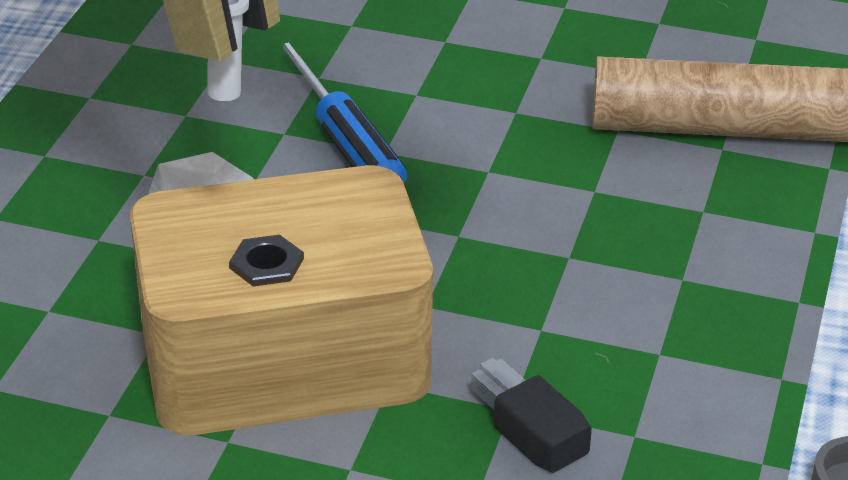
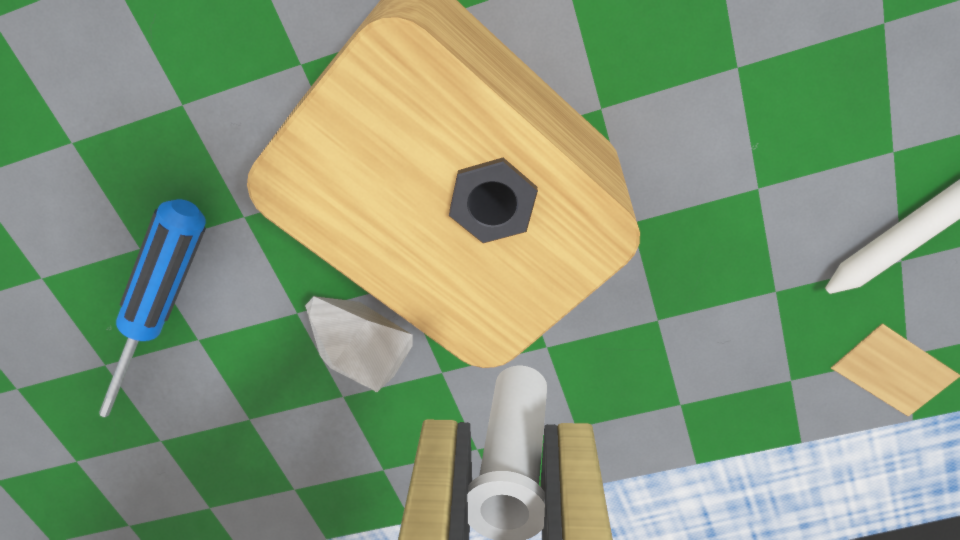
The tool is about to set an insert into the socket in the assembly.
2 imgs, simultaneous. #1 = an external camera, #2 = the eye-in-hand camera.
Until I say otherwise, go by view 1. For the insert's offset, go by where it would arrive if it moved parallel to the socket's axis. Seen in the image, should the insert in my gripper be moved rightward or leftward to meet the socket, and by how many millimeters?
Rightward, 9.2 mm

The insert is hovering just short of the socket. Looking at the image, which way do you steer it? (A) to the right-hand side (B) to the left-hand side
A

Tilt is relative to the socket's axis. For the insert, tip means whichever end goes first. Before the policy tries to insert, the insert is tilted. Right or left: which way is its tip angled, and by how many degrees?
Left, 4 degrees

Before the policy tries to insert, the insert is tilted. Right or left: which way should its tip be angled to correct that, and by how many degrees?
Right, 4 degrees

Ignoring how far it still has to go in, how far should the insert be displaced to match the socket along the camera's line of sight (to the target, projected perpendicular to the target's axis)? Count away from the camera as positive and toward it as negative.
+1.0 mm

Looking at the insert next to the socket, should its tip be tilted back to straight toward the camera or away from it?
Its tip should be tilted back away from the camera.

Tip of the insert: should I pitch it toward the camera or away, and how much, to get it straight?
Away, 3°
